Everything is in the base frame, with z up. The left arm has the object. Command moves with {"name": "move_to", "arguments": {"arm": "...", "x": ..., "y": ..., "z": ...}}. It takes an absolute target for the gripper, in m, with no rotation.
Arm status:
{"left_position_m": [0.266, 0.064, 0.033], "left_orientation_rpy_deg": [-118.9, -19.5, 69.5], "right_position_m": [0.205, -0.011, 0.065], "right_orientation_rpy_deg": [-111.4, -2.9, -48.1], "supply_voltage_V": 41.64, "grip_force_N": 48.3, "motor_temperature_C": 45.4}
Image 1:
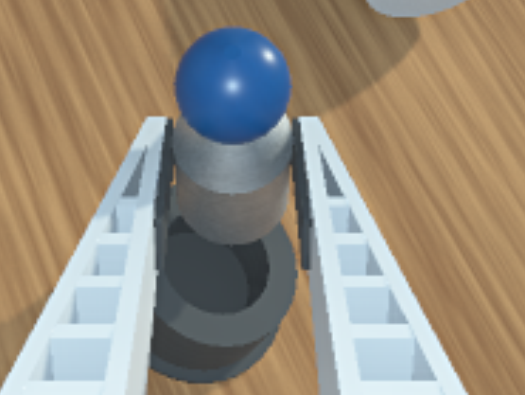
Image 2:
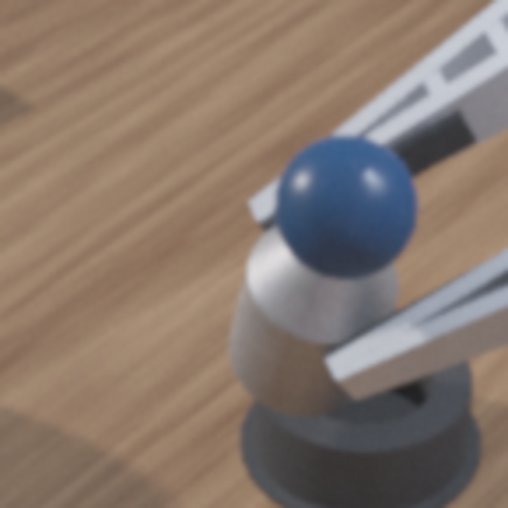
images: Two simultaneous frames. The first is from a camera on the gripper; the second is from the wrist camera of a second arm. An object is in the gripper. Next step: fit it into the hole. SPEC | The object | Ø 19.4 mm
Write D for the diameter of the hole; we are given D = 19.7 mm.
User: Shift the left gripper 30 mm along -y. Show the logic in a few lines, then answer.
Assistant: Now at [0.266, 0.064, 0.033]
Move by [0.000, -0.030, 0.000]
x: 0.266 + 0.000 = 0.266
y: 0.064 - 0.030 = 0.034
z: 0.033 + 0.000 = 0.033
Answer: {"name": "move_to", "arguments": {"arm": "left", "x": 0.266, "y": 0.034, "z": 0.033}}
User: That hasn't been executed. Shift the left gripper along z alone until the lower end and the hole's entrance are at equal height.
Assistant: {"name": "move_to", "arguments": {"arm": "left", "x": 0.266, "y": 0.064, "z": 0.027}}
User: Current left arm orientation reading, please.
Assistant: [-118.9, -19.5, 69.5]
